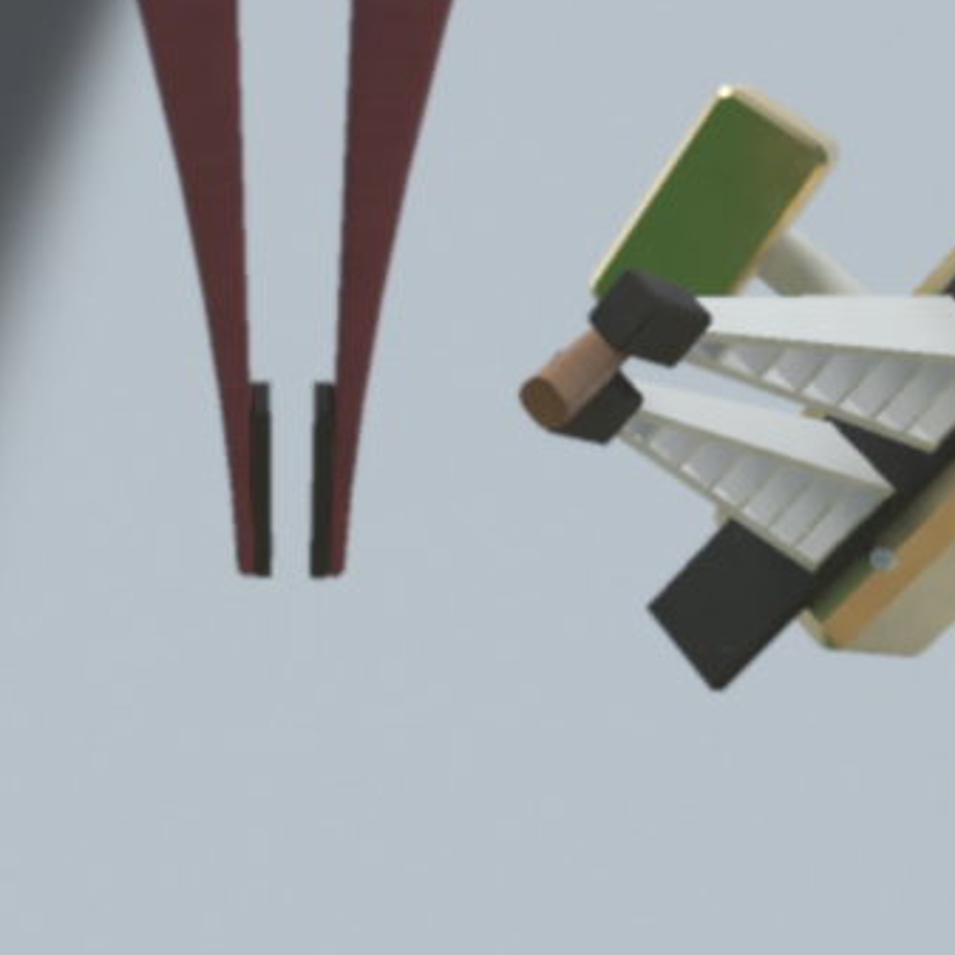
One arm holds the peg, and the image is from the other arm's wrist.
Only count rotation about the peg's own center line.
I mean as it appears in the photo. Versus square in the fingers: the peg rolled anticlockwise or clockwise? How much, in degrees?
clockwise, 12 degrees
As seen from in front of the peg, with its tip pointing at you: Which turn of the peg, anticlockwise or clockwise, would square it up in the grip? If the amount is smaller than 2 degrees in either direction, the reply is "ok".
anticlockwise
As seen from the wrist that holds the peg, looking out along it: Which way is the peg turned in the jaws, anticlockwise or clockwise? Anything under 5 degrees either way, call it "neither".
anticlockwise
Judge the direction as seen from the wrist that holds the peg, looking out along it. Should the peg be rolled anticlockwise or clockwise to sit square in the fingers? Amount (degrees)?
clockwise, 12 degrees
